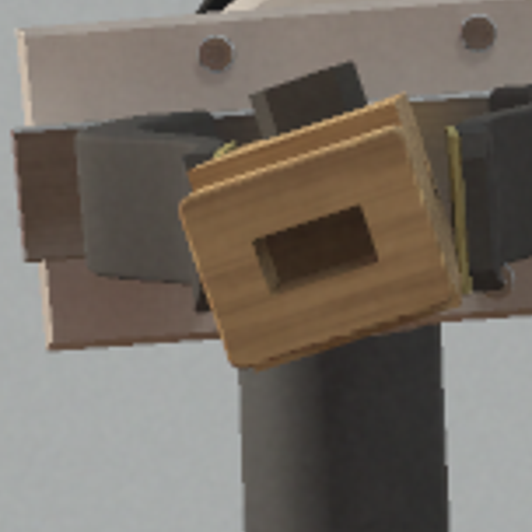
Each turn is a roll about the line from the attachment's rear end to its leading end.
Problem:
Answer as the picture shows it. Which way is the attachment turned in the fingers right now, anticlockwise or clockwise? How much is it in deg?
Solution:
14.0° anticlockwise
